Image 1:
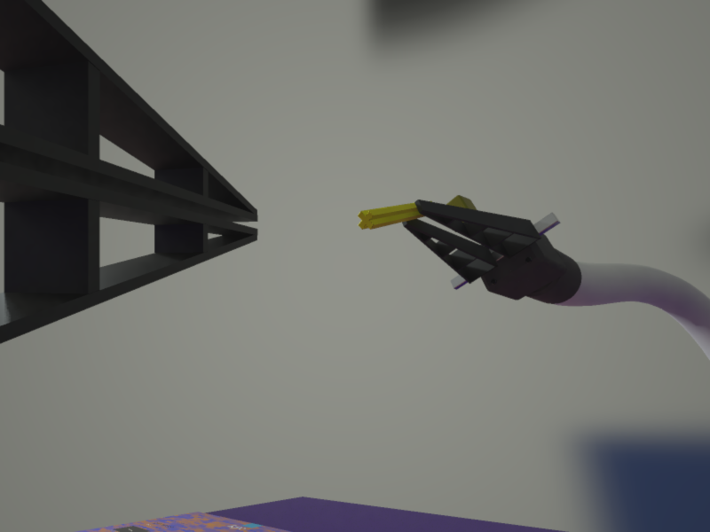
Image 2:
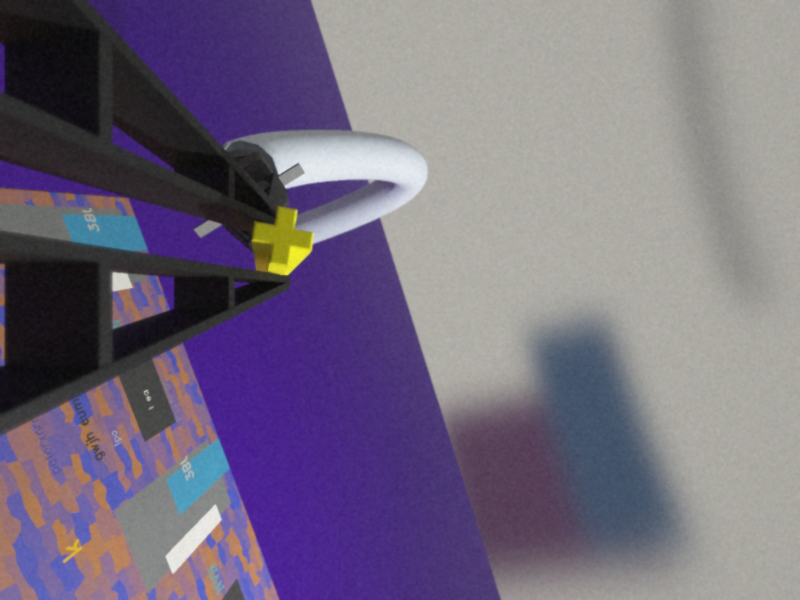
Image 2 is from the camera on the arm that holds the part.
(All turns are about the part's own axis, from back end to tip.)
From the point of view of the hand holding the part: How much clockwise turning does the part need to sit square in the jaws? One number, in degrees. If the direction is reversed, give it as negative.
-7.9

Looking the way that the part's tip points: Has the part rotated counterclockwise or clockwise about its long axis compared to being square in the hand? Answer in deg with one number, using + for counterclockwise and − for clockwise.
-7.9

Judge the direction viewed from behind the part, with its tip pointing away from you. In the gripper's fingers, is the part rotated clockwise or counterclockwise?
Clockwise

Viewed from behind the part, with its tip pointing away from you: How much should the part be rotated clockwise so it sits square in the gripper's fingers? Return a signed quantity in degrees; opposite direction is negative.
-7.9
